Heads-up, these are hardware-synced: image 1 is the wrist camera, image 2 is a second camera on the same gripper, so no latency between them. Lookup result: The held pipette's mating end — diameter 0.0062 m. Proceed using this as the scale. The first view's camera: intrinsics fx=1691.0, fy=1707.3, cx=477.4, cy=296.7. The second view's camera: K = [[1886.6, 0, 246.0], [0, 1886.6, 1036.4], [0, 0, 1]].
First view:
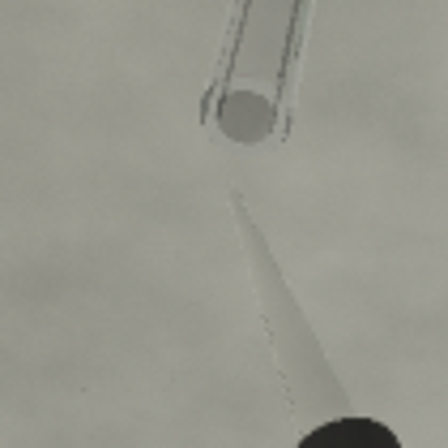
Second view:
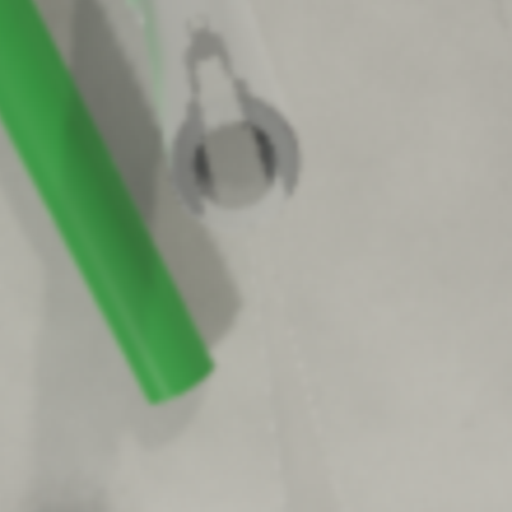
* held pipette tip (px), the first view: (229,187)
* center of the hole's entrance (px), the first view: (245,117)
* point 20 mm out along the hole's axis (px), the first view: (225,202)
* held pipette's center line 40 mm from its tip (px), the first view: (314,394)
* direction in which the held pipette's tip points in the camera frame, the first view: [-0.31, -0.53, 0.79]
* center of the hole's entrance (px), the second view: (235,166)
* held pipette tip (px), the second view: (257,241)
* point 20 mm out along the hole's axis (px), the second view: (258,252)
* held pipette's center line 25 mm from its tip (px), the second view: (304,471)
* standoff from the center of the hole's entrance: 17.2 mm
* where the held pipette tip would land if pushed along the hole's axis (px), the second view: (238,168)
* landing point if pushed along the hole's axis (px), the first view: (246,115)
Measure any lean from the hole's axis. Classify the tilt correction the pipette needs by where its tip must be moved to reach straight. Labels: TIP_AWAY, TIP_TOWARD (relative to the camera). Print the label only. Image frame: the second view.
TIP_AWAY
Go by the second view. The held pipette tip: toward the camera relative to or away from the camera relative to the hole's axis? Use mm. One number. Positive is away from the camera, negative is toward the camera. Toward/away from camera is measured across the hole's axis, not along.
0.2
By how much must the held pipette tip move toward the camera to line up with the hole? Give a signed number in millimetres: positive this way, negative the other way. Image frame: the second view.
0.2
